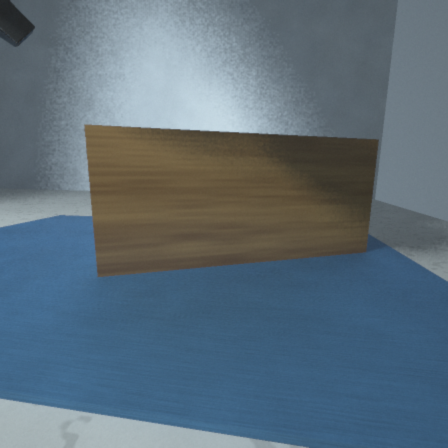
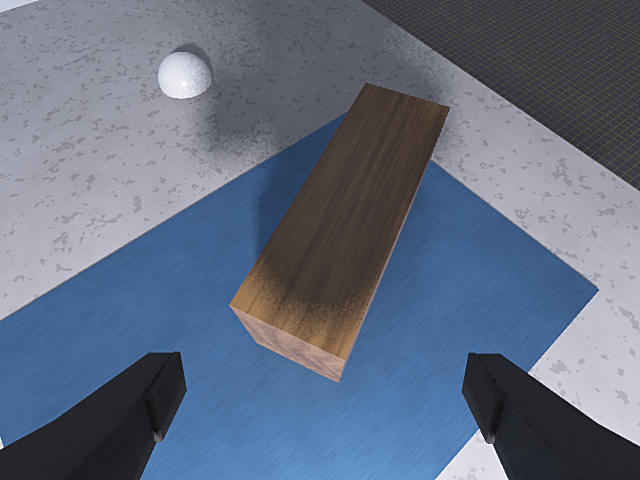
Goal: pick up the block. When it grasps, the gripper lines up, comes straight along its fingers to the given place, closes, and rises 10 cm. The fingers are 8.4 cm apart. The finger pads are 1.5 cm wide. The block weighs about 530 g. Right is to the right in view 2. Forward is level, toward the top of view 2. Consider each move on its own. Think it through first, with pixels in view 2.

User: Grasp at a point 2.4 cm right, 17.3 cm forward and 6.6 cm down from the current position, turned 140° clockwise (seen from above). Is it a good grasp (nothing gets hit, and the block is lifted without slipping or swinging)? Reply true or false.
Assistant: Open fingertips: (309, 154) and (398, 99)
Their height above the table: 6.7 cm
Way in: clear.
The fingers overlap it by 2.1 cm from their tips.
They meet a corner or a slope.
That's too steep for friction to hold.
Answer: false

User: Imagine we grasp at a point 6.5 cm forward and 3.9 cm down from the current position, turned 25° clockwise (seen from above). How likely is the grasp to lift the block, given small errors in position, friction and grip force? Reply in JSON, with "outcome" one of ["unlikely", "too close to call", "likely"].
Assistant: Open fingertips: (248, 213) and (406, 277)
Their height above the table: 9.4 cm
Way in: clear.
Between the pads: nothing. They close 1.1 cm to the side of it.
Answer: {"outcome": "unlikely"}
